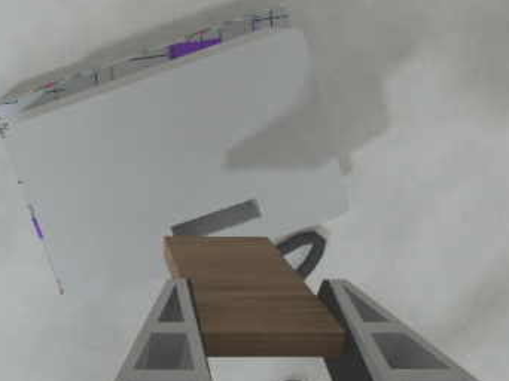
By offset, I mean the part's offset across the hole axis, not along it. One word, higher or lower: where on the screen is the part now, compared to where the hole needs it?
higher
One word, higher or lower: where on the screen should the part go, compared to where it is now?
lower
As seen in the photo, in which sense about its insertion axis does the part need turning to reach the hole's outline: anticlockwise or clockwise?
anticlockwise
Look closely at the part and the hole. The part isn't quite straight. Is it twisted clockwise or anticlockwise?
clockwise
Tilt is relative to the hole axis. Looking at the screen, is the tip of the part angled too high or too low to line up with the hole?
Too high
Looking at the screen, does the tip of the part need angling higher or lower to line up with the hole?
Lower
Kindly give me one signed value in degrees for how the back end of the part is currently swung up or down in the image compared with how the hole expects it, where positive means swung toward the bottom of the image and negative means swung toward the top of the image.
+2°
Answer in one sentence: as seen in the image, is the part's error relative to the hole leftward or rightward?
Its error is leftward.
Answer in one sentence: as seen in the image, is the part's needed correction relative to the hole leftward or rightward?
Its needed correction is rightward.
